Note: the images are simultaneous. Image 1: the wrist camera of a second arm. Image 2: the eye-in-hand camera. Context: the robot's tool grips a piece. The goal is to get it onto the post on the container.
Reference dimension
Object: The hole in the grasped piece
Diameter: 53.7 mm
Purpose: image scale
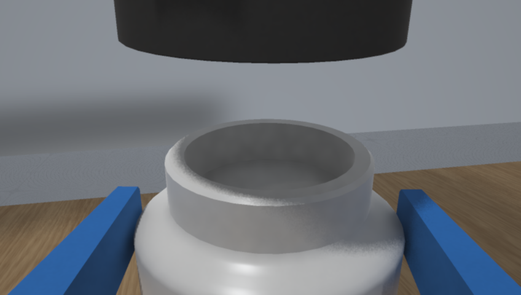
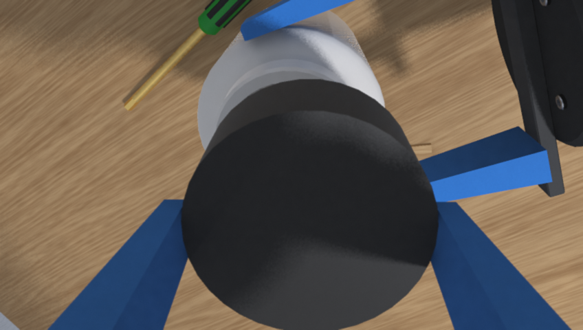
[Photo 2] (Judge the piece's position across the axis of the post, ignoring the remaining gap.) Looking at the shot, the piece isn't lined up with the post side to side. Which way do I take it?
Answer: Left

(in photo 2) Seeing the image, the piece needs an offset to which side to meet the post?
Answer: The left

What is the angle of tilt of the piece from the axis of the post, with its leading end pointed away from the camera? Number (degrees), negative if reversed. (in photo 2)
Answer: 0.7

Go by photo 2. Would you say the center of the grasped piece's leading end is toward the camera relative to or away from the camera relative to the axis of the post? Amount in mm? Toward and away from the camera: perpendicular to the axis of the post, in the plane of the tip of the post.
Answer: toward, 0.8 mm

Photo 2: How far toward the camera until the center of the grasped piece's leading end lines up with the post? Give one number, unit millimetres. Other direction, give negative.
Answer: -0.8
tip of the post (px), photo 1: [269, 150]
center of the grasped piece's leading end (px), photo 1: [262, 35]
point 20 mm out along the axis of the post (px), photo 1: [270, 71]
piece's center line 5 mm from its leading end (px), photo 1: [262, 10]
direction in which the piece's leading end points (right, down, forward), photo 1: [-0.01, 0.92, 0.38]
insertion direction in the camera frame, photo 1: [0.00, 0.92, 0.38]
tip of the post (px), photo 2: [289, 144]
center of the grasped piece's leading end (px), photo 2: [308, 181]
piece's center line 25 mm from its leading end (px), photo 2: [308, 228]
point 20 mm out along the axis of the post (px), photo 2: [286, 169]
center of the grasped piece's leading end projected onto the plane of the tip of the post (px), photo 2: [308, 142]
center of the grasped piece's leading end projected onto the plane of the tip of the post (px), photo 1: [261, 160]

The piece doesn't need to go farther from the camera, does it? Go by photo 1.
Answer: Yes, it does.

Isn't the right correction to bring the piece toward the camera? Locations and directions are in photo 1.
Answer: No

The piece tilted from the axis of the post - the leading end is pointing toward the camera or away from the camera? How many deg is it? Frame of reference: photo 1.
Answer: away, 0.2°
